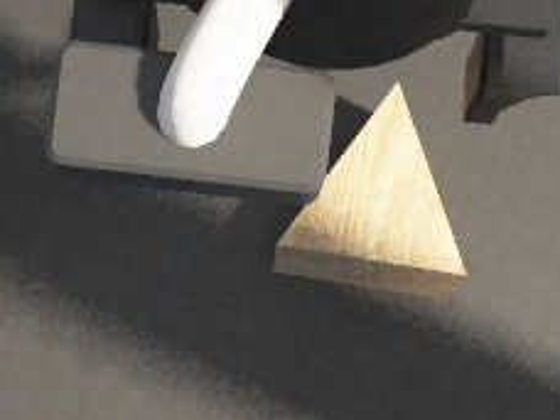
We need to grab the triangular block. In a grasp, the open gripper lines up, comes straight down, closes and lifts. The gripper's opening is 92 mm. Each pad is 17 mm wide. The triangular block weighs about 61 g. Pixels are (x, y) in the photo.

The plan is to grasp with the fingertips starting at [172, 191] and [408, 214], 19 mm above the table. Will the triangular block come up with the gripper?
No
